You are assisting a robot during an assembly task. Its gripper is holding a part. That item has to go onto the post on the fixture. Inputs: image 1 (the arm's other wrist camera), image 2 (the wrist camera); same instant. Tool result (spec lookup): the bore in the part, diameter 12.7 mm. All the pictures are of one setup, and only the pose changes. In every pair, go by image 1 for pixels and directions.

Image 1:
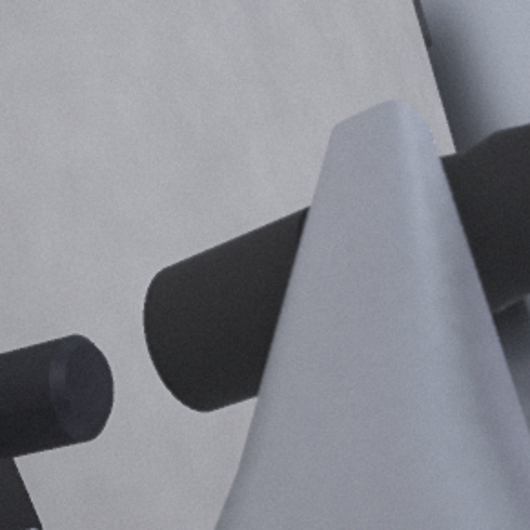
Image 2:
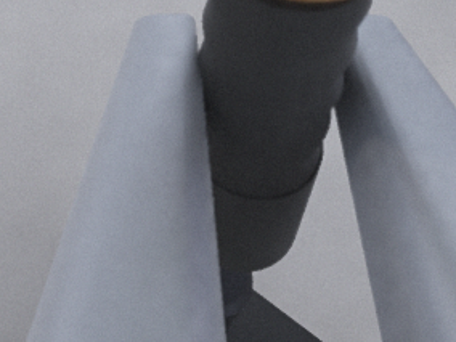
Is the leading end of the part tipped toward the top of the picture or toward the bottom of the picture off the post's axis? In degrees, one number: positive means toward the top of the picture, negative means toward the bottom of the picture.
-5
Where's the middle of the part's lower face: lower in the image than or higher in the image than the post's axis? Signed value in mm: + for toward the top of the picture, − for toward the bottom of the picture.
2.5

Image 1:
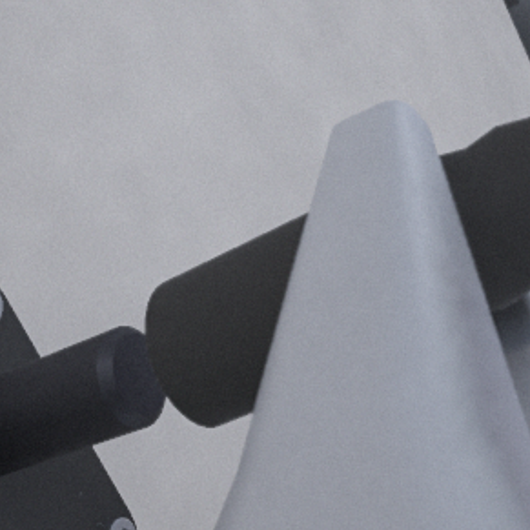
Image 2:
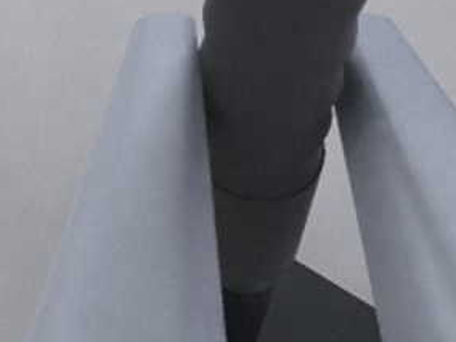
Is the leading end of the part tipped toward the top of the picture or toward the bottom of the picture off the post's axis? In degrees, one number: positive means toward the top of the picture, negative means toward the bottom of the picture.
-3

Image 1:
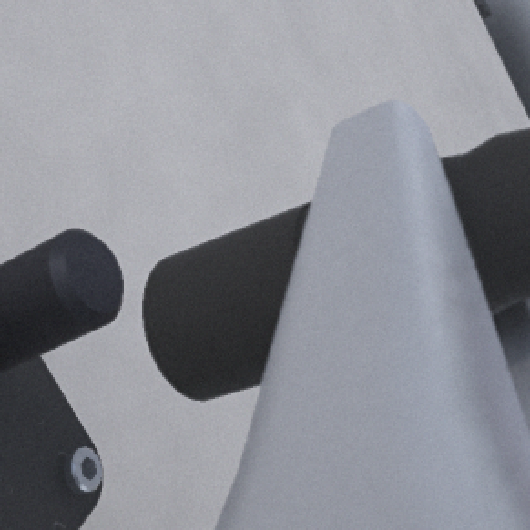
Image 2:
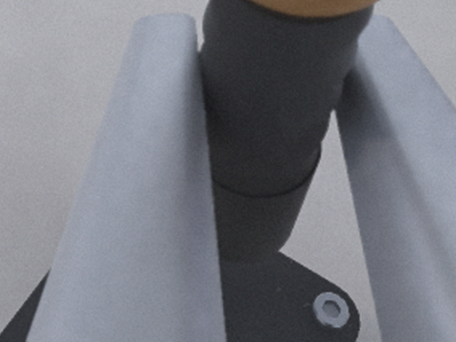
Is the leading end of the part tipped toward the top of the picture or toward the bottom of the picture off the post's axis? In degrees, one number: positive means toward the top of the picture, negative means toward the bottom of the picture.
4
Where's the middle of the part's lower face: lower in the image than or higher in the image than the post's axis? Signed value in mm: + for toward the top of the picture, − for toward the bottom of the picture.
-10.0

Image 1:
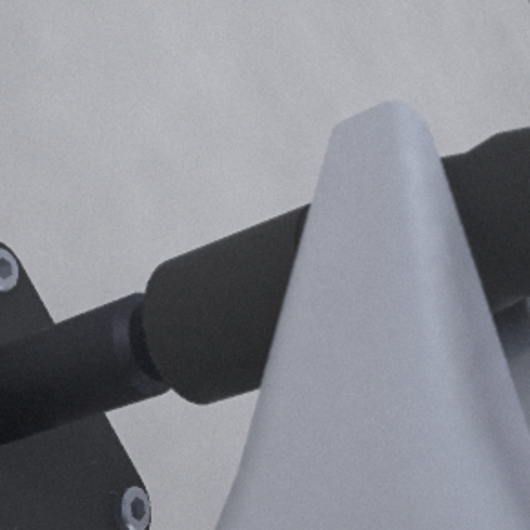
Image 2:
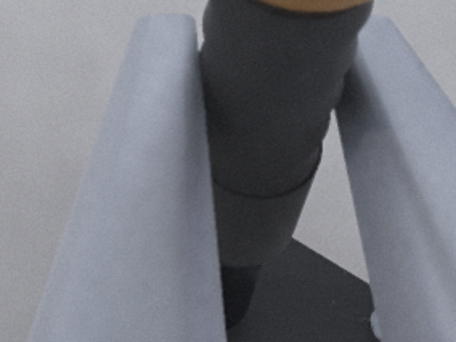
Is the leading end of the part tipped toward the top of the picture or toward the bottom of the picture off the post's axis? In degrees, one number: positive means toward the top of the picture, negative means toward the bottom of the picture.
0
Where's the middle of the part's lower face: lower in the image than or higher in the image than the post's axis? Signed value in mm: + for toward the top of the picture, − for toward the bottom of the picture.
-0.2
